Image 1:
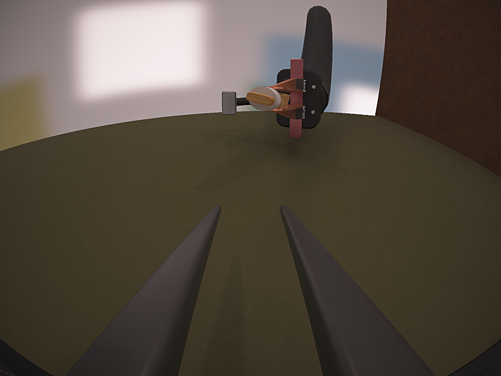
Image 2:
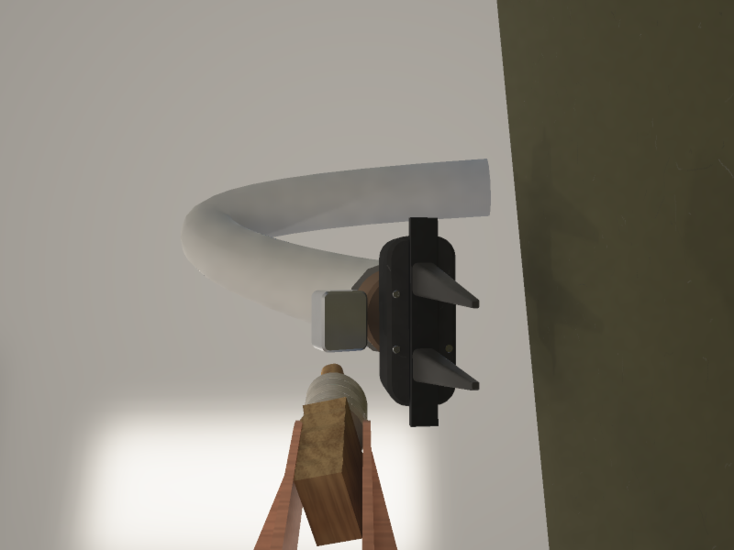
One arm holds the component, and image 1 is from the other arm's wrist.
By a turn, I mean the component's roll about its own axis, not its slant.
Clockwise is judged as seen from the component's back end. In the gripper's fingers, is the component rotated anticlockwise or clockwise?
Anticlockwise

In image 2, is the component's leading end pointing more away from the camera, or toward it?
Away
